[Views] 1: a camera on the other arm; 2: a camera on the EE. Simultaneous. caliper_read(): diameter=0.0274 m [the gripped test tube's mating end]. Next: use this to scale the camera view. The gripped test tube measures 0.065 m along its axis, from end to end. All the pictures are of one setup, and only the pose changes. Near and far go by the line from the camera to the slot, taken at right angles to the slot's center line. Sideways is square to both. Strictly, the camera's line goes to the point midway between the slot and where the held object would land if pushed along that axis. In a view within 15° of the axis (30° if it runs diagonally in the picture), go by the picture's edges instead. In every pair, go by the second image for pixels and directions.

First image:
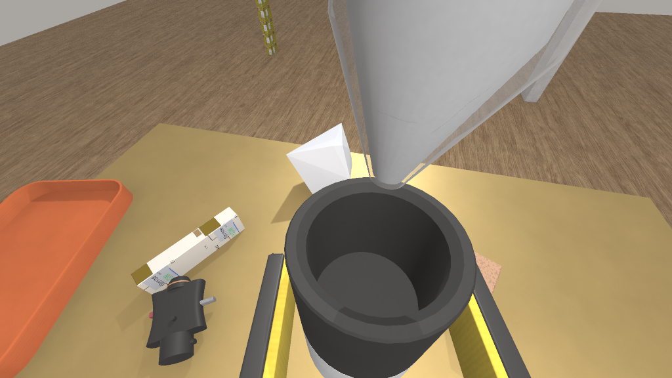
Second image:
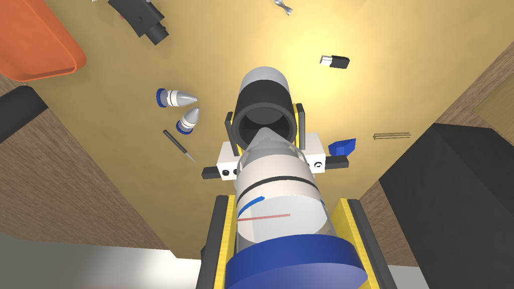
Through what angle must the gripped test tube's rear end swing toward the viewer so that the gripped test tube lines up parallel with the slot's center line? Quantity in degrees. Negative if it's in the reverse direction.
-2
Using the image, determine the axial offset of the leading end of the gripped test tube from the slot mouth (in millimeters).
9.8

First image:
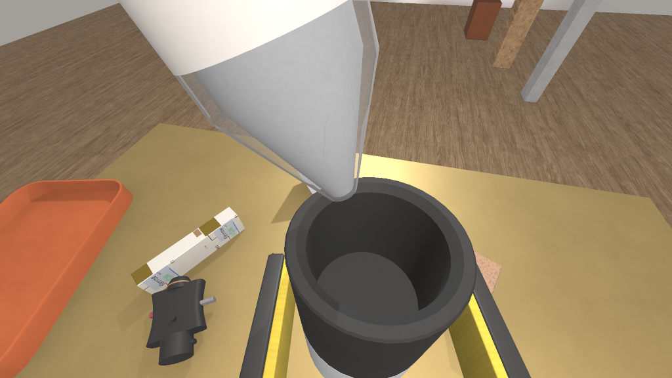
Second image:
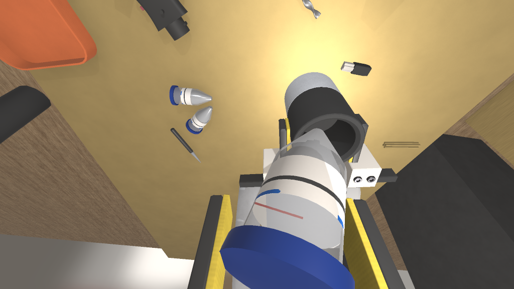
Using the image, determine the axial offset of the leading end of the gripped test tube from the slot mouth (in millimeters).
3.5

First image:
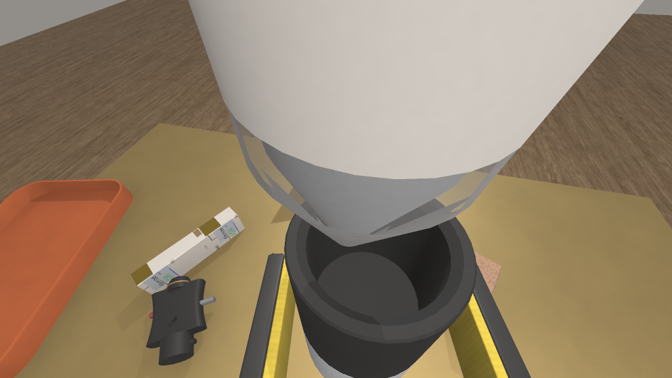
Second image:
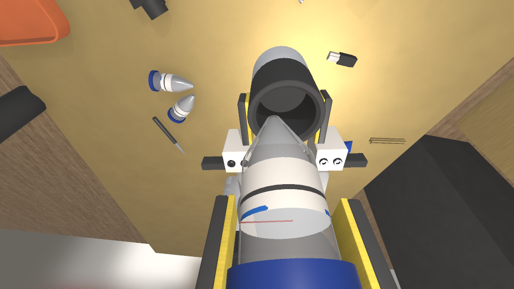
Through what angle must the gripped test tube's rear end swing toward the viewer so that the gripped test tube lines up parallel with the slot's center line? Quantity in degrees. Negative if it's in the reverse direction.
+8
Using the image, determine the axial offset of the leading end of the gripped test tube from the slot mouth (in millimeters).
2.2

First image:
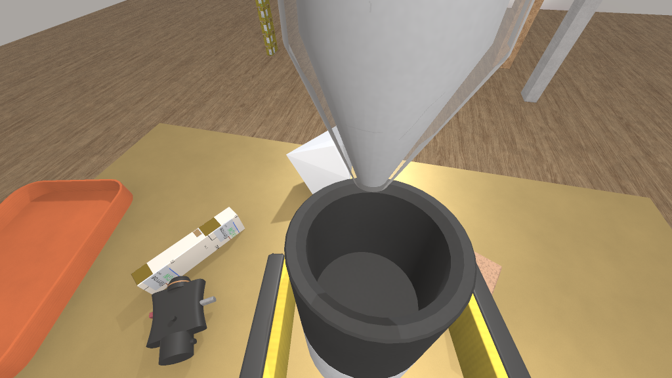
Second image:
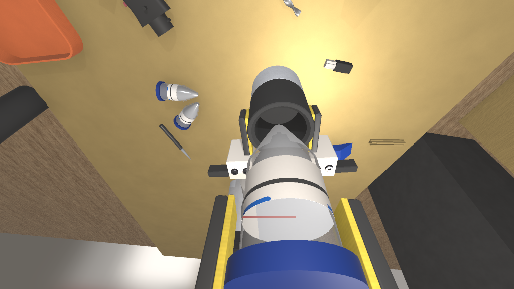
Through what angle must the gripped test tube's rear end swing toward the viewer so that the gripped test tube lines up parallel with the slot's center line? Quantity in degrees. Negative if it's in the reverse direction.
0
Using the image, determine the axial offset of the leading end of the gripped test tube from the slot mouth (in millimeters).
8.4

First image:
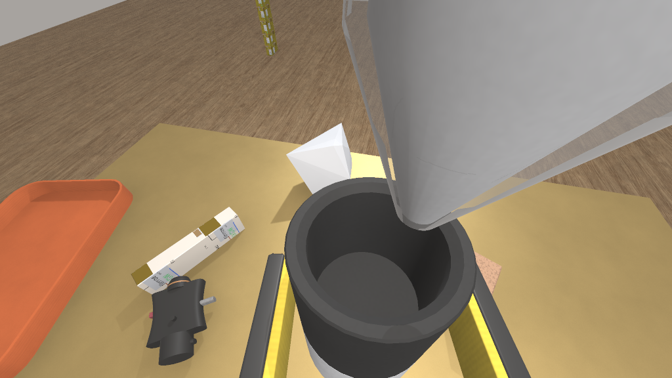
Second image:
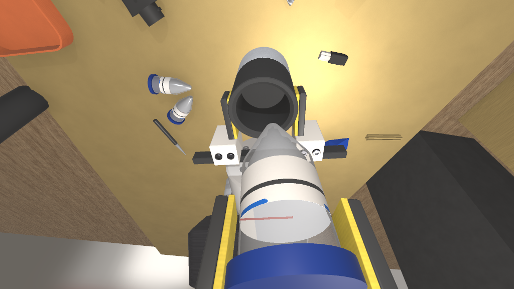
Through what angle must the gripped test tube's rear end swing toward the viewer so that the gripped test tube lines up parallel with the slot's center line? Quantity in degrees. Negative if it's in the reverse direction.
+2
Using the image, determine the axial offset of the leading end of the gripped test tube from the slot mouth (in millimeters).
11.2
